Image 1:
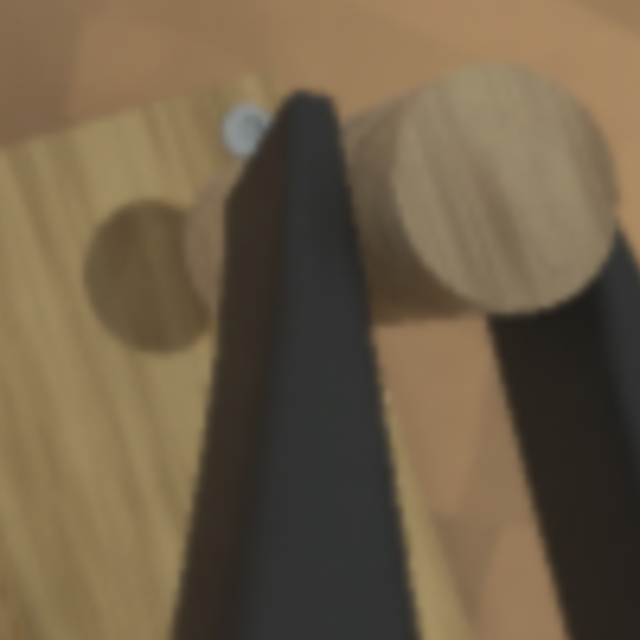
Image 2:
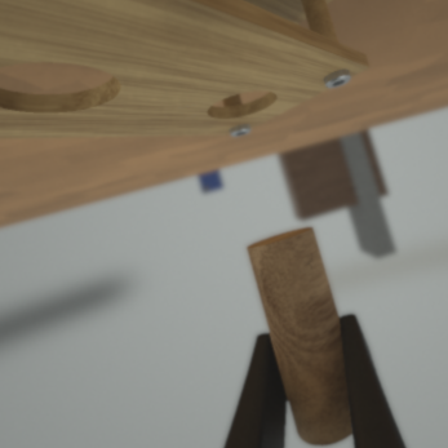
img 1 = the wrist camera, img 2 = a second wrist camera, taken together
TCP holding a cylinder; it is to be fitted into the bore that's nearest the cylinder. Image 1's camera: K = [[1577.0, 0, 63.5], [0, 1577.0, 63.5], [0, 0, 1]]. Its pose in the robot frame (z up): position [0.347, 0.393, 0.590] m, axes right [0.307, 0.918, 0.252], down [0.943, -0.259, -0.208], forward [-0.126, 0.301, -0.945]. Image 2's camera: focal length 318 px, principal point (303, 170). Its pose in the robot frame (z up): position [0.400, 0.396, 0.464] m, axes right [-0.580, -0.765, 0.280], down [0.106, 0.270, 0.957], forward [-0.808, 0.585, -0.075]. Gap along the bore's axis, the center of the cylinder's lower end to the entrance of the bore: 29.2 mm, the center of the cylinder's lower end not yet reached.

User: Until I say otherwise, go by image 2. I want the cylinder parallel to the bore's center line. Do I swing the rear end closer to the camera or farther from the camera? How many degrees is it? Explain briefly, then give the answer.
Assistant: If it were straight, the cylinder would be seen about 96° from end-on
It's seen about 96° from end-on
Its rear end leans 96 - 96 = 0°
Answer: 0°
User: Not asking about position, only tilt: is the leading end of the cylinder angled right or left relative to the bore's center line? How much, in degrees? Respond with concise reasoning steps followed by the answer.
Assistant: Leading end at (280, 236)
30 mm back along its center line: (320, 380)
If it were straight, that would be at (320, 380)
The difference has a component of 0.0 px right
At about 4.99 px/mm, that's 0.0 / 4.99 = 0.0 mm
Its rear end leans asin(0.0 / 30) = 0° that way
Answer: 0°
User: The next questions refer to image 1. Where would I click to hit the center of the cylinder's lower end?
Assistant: (270, 247)
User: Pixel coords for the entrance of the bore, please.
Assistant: (158, 275)
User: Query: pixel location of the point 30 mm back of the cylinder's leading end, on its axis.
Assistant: (450, 199)
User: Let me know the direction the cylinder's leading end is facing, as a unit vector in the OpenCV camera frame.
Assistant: [-0.25, 0.21, 0.95]
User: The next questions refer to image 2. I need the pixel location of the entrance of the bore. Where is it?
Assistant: (243, 105)
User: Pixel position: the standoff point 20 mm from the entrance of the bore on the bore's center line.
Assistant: (268, 194)
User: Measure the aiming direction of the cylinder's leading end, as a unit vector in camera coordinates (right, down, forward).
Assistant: [-0.28, -0.96, 0.08]
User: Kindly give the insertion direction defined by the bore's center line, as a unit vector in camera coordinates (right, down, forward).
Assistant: [-0.28, -0.96, 0.08]
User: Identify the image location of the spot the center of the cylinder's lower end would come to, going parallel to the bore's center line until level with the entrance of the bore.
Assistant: (243, 105)
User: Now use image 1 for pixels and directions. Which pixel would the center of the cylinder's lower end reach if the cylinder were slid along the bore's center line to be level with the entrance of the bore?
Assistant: (158, 276)
